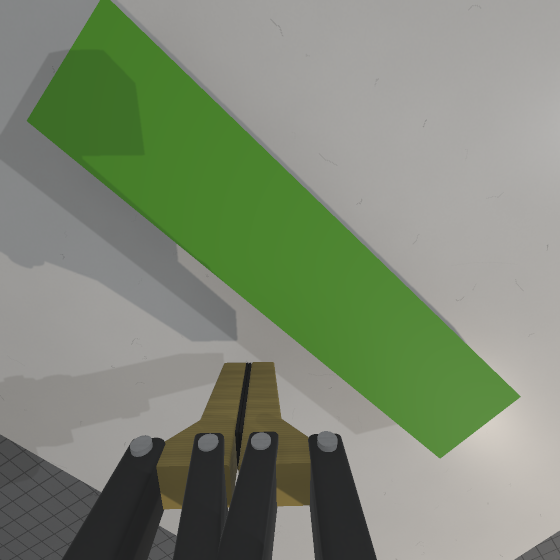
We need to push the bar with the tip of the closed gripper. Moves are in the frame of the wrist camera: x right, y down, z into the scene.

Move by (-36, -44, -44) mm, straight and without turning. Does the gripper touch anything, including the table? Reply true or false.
false

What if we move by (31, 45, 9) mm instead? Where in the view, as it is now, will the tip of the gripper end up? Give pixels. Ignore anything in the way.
(333, 485)

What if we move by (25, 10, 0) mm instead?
(320, 406)

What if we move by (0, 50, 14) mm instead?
(253, 491)
